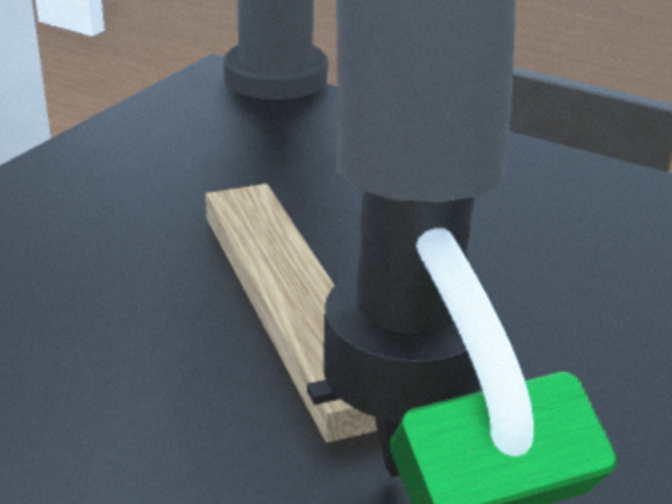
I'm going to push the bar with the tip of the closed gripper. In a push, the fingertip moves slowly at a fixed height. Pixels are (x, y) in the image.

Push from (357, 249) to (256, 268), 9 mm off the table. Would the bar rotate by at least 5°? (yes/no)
yes

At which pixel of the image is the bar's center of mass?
(292, 293)

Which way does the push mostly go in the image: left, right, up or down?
left
